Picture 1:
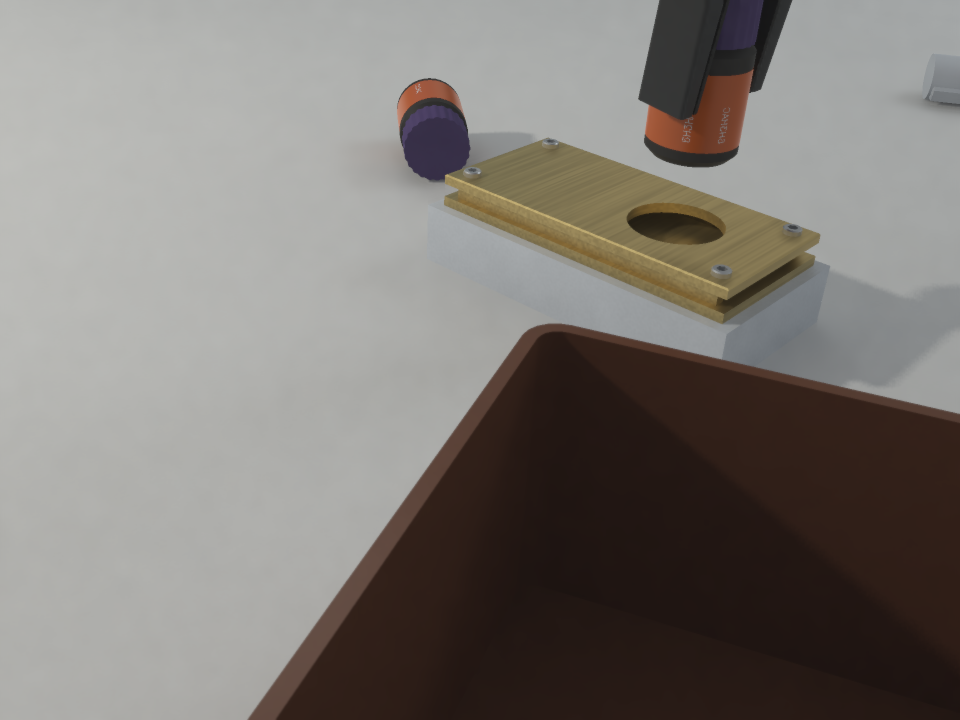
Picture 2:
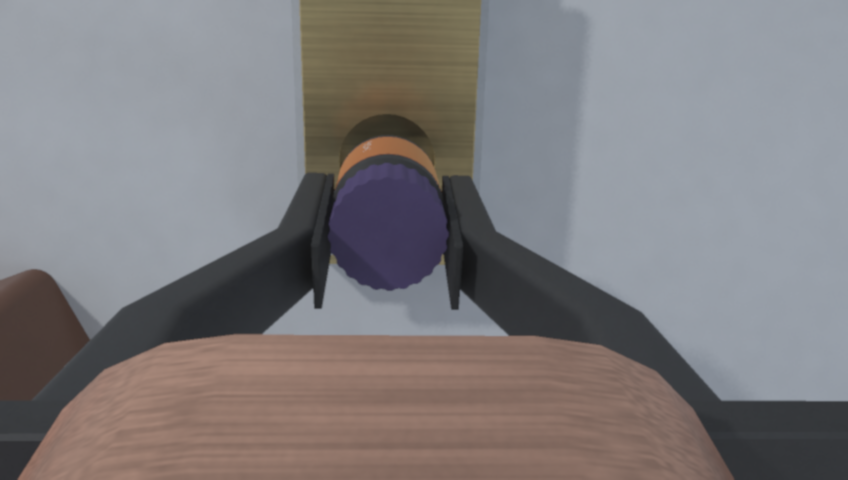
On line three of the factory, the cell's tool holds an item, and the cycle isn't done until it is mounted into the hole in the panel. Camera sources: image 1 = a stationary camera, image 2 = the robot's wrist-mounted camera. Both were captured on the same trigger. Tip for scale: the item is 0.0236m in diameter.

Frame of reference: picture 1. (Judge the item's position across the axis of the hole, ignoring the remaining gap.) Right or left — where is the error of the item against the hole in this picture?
Right
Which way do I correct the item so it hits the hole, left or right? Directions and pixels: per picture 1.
left
